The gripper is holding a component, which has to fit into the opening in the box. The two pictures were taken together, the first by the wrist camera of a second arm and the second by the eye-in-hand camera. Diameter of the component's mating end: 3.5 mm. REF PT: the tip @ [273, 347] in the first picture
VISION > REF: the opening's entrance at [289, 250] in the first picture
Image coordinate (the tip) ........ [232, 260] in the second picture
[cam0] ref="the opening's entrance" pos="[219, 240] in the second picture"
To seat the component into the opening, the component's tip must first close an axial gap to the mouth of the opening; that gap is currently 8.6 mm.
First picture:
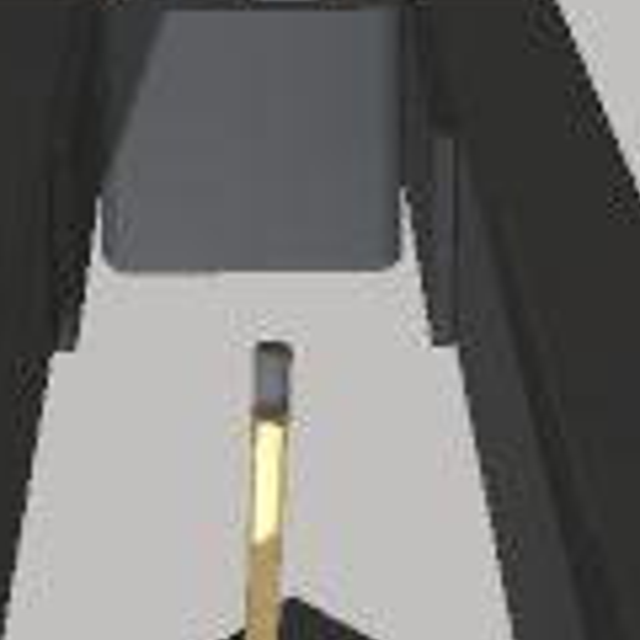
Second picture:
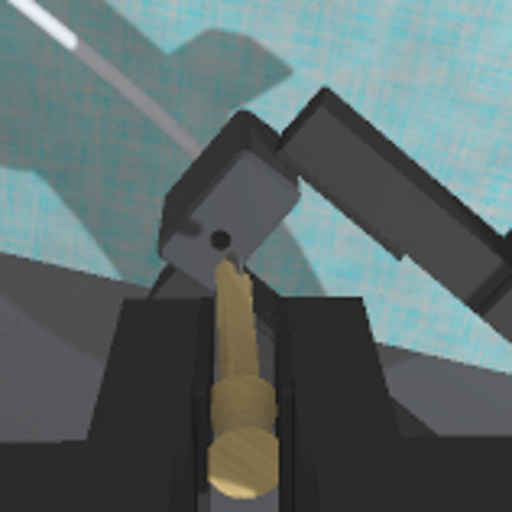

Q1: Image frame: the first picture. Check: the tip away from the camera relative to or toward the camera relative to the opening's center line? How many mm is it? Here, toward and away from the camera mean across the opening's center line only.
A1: toward, 1.7 mm
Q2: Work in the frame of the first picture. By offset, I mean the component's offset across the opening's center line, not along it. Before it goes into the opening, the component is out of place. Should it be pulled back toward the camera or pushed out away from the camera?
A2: Pushed out
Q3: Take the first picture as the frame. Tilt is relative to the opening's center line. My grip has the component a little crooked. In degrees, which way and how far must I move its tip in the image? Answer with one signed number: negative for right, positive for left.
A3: 3°
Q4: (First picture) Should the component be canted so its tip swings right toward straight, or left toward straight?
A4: Left
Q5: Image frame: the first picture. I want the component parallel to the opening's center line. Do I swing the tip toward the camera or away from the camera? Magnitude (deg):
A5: 0°
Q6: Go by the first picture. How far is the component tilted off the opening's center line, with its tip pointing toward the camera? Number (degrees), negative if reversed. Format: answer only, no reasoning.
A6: 0
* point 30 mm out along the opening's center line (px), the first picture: [292, 561]
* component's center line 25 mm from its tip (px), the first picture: [262, 608]
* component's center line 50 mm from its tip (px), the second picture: [242, 408]
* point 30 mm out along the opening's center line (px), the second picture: [217, 319]
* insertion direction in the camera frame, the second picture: [-0.03, -0.37, 0.93]
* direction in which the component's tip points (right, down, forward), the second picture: [-0.07, -0.33, 0.94]
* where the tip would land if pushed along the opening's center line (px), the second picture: [232, 239]
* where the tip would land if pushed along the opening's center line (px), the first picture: [272, 256]
